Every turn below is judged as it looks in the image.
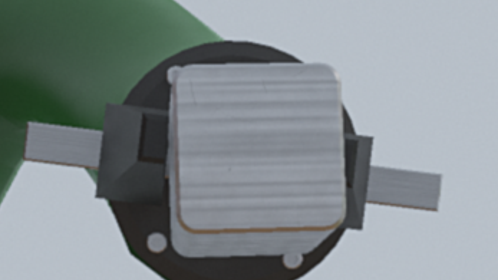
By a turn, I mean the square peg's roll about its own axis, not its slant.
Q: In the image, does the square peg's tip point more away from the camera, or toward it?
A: toward

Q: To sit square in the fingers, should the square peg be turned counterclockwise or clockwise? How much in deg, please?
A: clockwise, 8.5°

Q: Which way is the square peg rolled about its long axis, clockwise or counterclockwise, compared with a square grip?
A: counterclockwise
